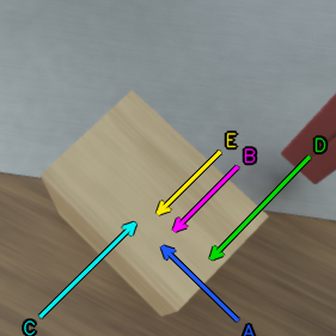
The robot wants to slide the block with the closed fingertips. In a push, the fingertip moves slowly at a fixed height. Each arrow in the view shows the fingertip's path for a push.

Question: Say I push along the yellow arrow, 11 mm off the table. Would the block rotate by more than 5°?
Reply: No
